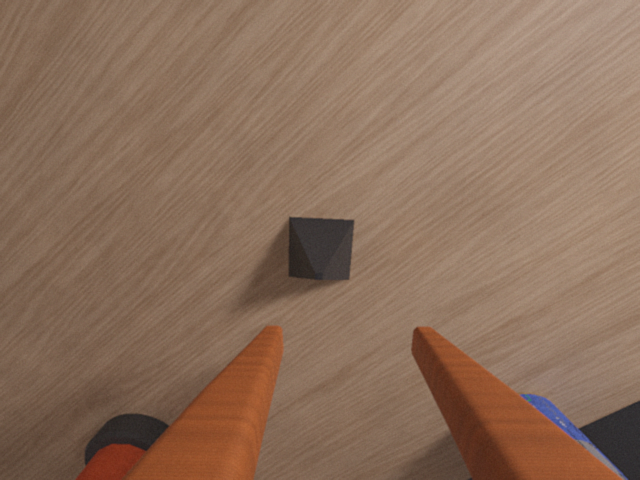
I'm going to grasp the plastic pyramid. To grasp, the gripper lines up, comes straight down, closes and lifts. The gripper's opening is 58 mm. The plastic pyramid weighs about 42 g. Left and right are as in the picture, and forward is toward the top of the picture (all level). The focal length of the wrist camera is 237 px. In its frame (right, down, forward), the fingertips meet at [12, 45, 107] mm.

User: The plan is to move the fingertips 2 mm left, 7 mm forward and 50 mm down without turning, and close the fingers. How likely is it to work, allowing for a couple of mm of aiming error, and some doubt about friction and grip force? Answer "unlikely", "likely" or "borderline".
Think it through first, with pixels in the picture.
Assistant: Open fingertips: [292, 278] and [382, 278]
Their height above the table: 39 mm
Way in: clear.
The fingers overlap it by 12 mm from their tips.
Width at the pads: 14 mm
Once gripped, the pads press on it about 25° from head-on.
Weight: about 42 g
Center of mass: [319, 255], 3 mm horizontally from the middle of where it's gripped
The pads can hold that.
Answer: likely

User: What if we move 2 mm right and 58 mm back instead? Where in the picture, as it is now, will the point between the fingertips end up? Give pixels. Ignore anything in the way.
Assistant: [347, 434]

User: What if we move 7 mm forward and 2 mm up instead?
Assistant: [348, 327]

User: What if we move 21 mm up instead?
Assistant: [352, 378]

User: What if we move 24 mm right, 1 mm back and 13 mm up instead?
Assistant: [411, 364]
